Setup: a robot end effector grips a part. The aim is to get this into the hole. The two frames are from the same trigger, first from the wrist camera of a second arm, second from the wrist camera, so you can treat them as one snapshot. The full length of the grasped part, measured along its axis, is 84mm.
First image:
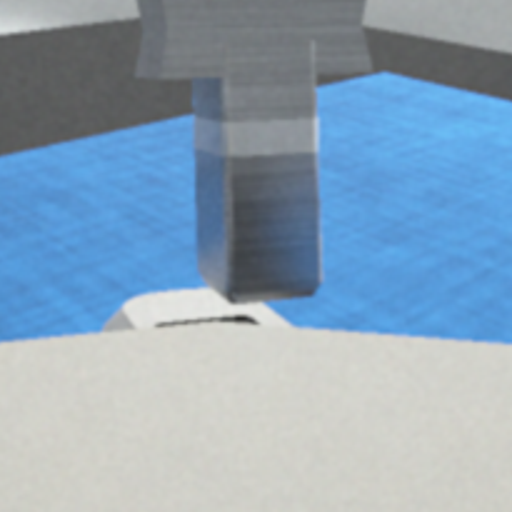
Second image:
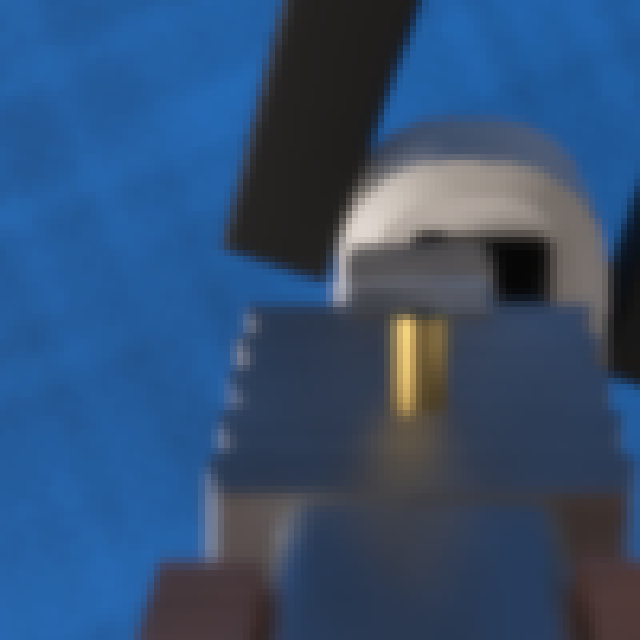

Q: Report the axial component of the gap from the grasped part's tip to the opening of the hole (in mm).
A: 3.7 mm
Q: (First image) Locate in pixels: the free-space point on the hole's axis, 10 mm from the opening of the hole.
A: (213, 220)
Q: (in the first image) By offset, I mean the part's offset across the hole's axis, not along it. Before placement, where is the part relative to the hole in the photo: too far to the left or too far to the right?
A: It's too far to the right.
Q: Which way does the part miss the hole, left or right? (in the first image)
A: right
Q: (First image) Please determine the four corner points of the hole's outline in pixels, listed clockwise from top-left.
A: (151, 323), (248, 313), (286, 345), (178, 357)
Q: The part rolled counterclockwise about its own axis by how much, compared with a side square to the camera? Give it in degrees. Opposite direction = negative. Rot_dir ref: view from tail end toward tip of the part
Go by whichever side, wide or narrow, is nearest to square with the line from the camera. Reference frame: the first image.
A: 22
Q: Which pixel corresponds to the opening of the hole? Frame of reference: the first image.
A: (216, 334)
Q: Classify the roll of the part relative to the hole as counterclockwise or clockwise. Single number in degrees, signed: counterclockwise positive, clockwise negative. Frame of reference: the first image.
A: 2
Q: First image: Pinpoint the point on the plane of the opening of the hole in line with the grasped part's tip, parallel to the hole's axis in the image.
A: (259, 331)
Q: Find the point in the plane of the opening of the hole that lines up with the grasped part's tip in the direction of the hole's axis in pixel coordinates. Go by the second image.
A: (418, 296)
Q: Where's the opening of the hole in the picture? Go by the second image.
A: (478, 304)
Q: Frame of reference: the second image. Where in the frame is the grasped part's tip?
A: (418, 308)
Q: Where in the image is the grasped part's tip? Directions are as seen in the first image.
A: (258, 289)
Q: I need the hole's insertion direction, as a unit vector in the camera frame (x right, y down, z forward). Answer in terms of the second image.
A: [0.00, -0.17, 0.99]
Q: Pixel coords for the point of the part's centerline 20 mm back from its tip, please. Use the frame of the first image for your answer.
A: (251, 68)
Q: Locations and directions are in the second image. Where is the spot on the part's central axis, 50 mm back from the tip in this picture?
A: (420, 532)
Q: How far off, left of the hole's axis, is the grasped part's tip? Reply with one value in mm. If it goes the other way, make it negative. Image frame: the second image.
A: 4.0
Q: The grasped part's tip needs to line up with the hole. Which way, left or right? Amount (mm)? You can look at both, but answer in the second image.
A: Right, 4.0 mm
